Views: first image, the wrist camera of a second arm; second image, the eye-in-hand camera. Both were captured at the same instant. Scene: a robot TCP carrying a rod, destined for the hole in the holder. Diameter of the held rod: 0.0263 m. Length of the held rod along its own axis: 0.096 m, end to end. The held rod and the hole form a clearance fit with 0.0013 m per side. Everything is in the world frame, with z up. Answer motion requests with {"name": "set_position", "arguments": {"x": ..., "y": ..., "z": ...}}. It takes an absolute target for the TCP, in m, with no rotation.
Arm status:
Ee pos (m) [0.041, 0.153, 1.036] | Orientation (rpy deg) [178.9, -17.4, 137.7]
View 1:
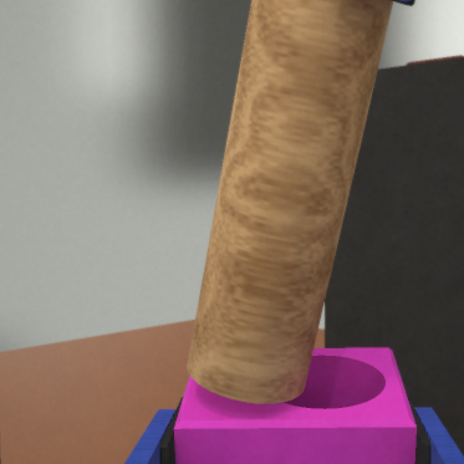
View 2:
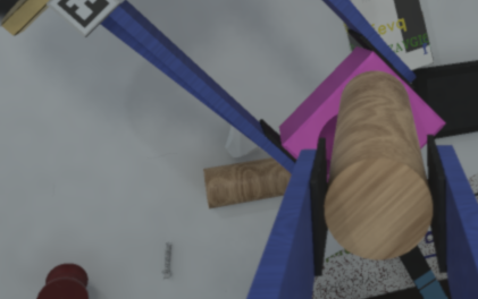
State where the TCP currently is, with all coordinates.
[0.041, 0.153, 1.036]
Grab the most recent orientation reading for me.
[178.9, -17.4, 137.7]
